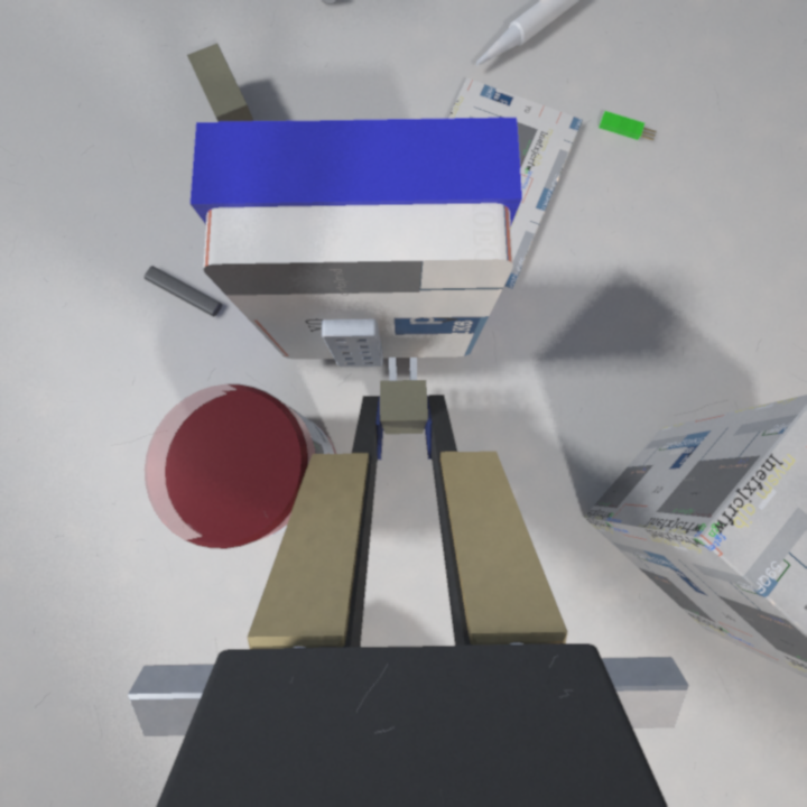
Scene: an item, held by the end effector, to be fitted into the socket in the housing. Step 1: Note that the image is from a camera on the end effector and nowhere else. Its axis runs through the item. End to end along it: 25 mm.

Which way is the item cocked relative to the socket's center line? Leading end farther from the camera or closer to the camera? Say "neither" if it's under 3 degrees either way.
neither
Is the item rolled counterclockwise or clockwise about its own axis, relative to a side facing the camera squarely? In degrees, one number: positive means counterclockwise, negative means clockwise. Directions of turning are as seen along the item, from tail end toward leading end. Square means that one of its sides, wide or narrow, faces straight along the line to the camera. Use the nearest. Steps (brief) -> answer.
Across its leading end, its midline runs from (390, 369) to (415, 369)
Square to the camera, that would run from (390, 369) to (415, 369)
So it's rolled about 0°
Answer: 0
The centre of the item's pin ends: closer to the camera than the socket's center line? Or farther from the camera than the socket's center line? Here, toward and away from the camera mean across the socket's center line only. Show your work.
Leading end at (403, 369), socket at (355, 353)
Gap along the axis ≈ 6.1 mm
Pushed straight in, it lands at (402, 355)
Its miss has a component of 1.8 px farther from the camera
Scale that way ≈ 0.7 px/mm
Offset = 1.8 / 0.7 = 2.6 mm
Answer: Farther
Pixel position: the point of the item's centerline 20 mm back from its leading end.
(403, 417)
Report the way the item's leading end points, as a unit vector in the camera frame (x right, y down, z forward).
[-0.02, -0.98, 0.18]
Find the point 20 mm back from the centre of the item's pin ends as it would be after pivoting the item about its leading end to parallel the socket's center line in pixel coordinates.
(403, 417)
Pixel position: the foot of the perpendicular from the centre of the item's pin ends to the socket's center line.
(355, 367)
